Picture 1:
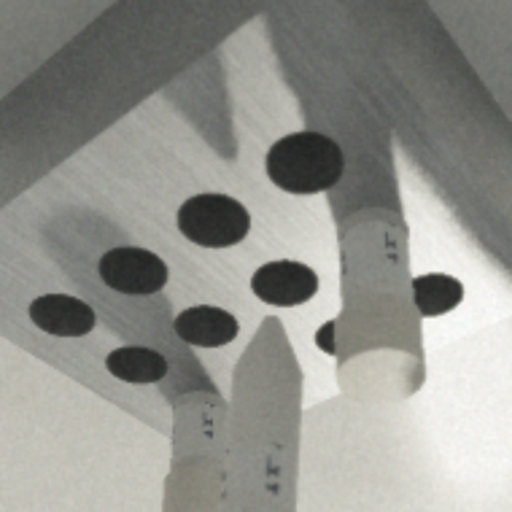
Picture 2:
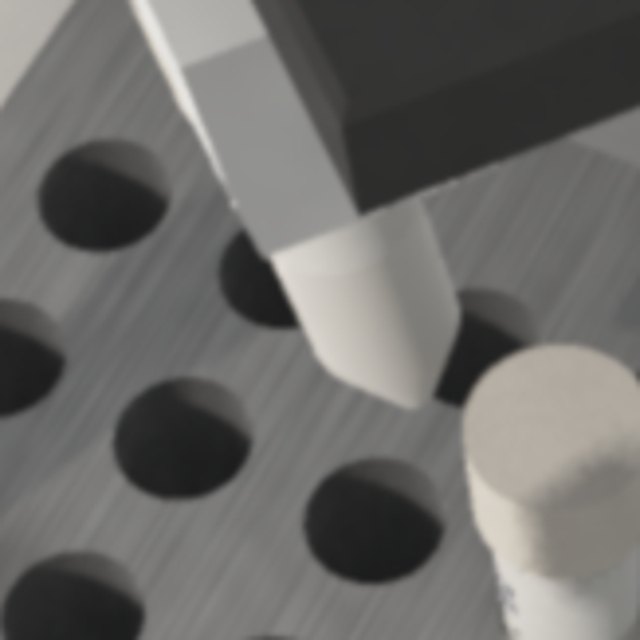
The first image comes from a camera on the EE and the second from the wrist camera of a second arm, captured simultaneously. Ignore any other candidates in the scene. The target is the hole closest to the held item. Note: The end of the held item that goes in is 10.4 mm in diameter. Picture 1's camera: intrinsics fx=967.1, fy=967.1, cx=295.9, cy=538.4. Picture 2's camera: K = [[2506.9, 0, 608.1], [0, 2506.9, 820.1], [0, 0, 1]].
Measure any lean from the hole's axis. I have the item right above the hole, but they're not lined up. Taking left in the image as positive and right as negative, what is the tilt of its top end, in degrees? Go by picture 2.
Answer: 7°
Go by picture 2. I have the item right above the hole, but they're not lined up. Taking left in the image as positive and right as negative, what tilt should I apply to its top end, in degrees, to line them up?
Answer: -7°
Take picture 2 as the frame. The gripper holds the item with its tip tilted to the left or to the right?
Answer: The tip is tilted to the right.
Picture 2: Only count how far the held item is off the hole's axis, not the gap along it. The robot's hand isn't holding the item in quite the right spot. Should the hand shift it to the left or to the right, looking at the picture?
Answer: It should shift it to the left.
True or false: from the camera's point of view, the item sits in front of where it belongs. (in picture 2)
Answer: False
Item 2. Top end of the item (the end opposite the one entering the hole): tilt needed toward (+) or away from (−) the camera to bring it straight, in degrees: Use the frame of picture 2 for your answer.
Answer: 2°
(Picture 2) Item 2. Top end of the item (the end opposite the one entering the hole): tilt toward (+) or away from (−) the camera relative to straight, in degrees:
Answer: -2°
